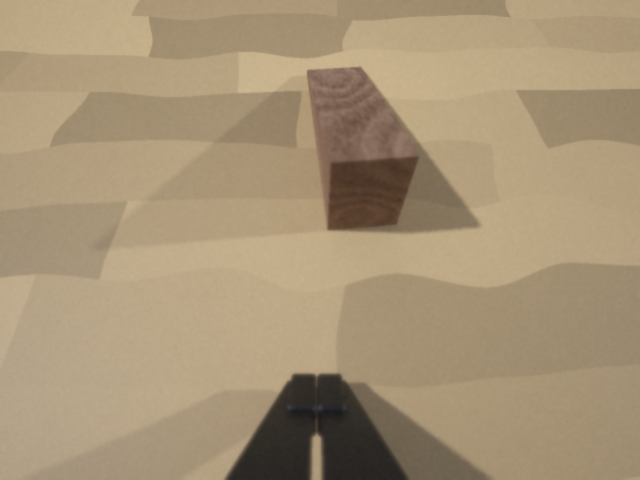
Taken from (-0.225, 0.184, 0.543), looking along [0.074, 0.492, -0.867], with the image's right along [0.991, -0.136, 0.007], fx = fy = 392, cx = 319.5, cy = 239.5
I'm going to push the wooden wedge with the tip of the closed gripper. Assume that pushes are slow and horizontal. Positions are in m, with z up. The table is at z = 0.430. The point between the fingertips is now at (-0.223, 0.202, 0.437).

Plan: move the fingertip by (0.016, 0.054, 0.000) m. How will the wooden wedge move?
It slides along with almost no turn.
